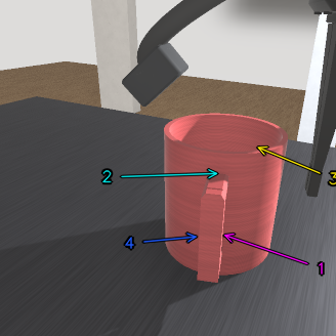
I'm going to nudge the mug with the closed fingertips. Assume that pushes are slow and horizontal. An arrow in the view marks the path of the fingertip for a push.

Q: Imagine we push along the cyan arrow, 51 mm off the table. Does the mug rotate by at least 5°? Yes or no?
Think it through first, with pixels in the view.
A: The push goes from (121, 176) to (216, 173).
In the view, it goes mostly right.
The center of mass is at (219, 200). Projected to the push's height, it's at (221, 183).
The push's line passes above the center of mass.
Pushing right, above the center of mass, turns it clockwise.
Answer: Yes
